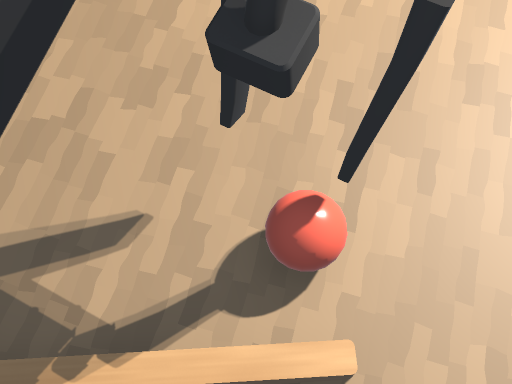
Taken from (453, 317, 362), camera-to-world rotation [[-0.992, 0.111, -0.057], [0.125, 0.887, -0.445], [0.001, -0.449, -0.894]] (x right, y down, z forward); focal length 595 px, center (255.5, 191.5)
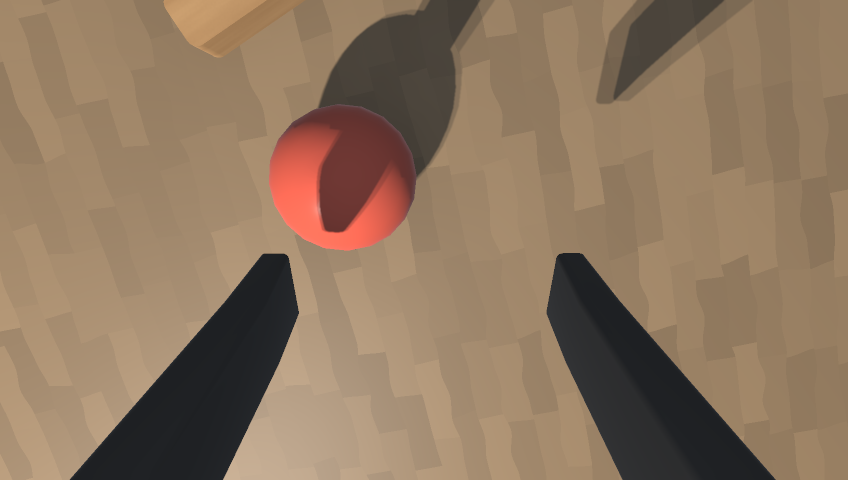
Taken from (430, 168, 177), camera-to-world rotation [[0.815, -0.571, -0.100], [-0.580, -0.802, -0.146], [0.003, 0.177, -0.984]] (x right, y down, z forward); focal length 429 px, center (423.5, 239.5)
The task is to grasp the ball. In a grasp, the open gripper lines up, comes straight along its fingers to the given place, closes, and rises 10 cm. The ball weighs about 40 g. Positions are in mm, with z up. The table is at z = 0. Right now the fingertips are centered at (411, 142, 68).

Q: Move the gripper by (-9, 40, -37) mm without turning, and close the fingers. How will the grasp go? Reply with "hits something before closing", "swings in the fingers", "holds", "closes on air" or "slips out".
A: holds

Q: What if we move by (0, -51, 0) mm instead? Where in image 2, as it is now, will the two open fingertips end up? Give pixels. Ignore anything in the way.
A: (407, 428) and (648, 428)

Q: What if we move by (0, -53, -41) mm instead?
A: (413, 364) and (593, 364)

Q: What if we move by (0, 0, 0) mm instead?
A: (294, 286) and (551, 286)

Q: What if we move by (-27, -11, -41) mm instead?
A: (286, 319) and (471, 319)
